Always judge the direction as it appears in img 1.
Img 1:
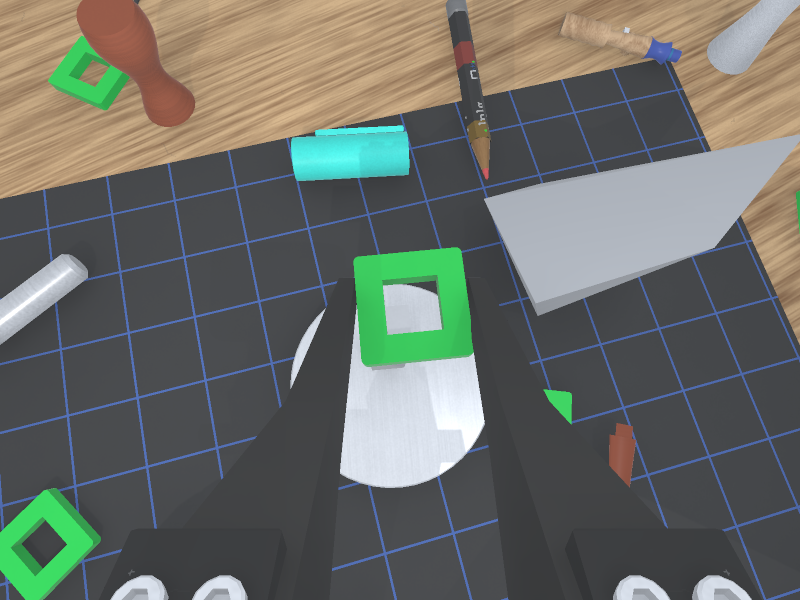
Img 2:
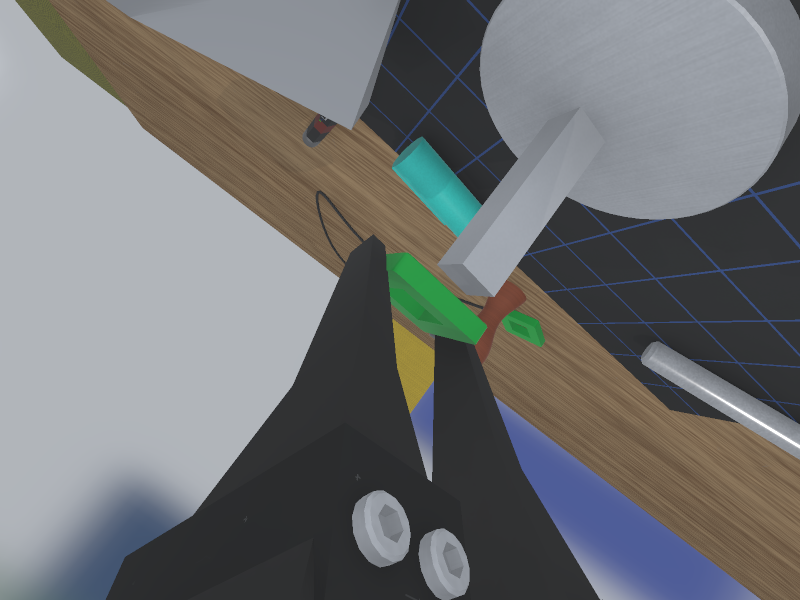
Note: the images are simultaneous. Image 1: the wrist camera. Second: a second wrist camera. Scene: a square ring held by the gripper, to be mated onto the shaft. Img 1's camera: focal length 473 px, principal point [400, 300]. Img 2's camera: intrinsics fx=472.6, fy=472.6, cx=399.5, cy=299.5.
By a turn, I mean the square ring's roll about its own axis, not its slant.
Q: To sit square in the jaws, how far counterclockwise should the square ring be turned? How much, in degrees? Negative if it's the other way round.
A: -6
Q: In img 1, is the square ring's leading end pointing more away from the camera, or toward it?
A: Away
